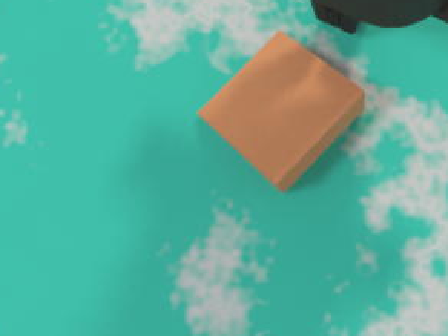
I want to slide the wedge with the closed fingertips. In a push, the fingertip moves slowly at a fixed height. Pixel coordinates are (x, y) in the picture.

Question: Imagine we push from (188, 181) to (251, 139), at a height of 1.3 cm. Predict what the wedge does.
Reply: It slides along with almost no turn.
